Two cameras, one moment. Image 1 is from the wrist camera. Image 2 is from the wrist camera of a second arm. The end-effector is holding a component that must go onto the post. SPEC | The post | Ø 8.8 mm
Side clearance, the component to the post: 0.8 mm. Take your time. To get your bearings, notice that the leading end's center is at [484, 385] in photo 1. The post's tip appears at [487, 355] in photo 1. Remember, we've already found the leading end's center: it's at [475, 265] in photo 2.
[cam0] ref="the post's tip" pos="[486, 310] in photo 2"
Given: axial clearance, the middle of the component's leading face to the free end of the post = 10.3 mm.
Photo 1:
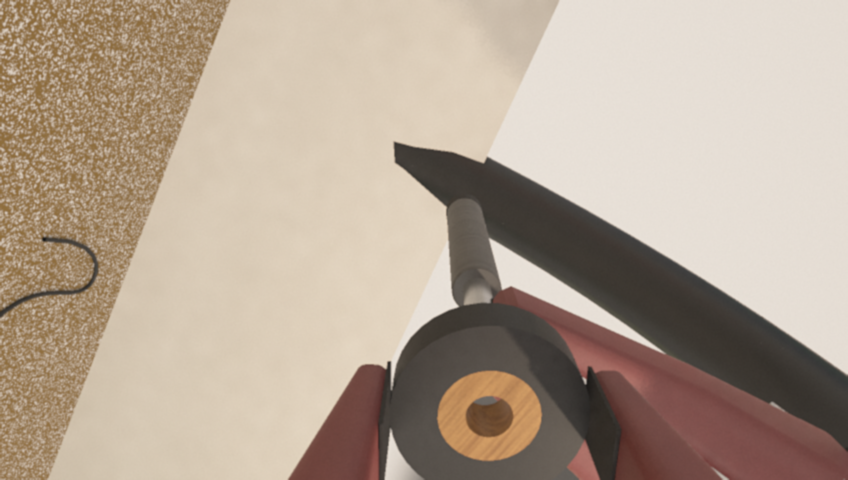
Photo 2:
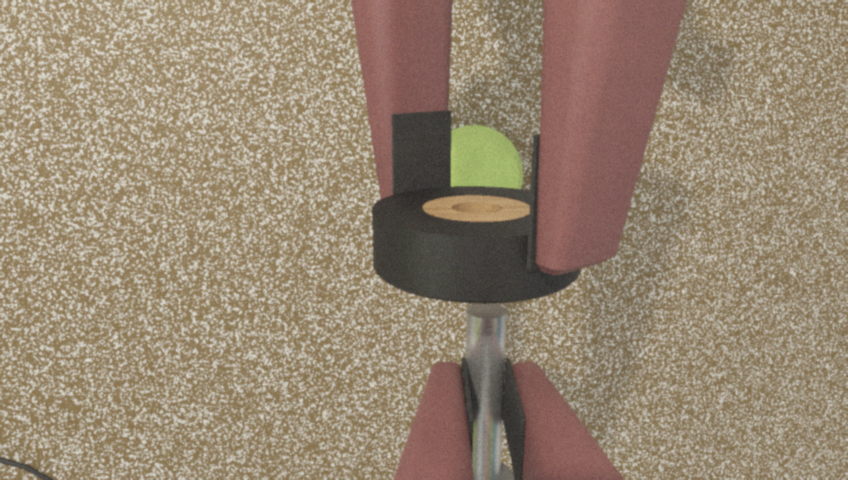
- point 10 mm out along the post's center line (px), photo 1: [490, 376]
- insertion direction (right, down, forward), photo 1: [0.02, -0.31, 0.95]
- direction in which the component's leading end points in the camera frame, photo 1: [0.02, -0.31, 0.95]
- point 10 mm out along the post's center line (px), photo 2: [487, 266]
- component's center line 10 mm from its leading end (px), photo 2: [476, 220]
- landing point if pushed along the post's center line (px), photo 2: [474, 311]
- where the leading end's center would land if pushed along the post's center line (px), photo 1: [481, 364]

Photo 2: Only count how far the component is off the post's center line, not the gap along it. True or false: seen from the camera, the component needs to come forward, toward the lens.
False

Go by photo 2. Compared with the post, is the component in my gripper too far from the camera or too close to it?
It's too close to the camera.

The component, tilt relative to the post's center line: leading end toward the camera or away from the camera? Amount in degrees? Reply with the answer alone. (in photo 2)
0°
